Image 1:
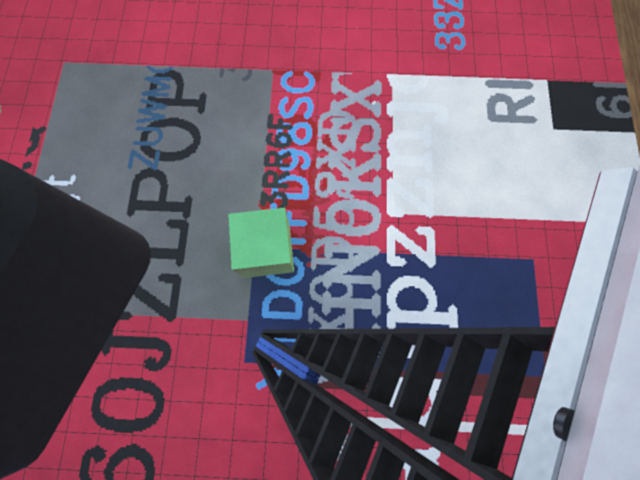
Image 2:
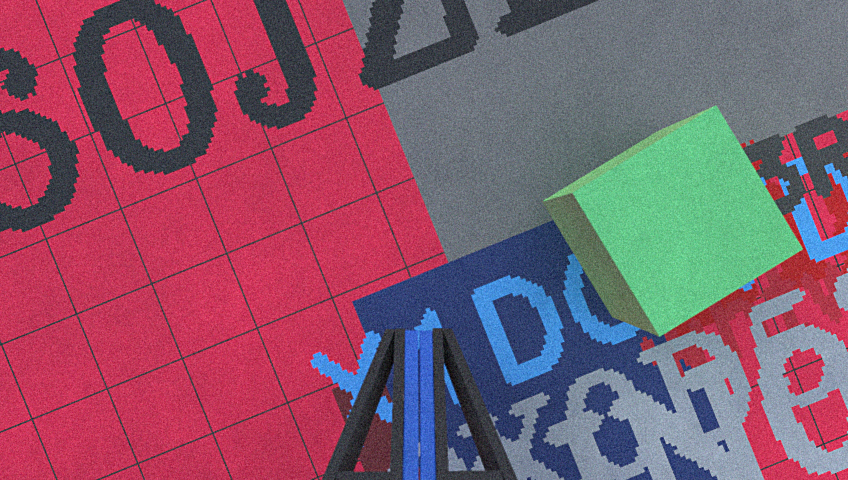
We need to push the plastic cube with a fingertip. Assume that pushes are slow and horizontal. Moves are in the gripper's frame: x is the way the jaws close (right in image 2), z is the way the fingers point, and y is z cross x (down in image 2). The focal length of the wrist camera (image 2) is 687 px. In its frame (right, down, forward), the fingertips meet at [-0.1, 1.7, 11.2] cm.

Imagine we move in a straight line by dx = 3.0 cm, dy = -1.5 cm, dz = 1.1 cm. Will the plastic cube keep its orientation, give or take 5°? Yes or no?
No

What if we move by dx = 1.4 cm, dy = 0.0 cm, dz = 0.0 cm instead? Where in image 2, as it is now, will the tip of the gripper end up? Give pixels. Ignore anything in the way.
[504, 342]

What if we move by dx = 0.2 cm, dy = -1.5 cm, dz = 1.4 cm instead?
[428, 217]

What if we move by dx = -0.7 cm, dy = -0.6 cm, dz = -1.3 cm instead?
[369, 379]
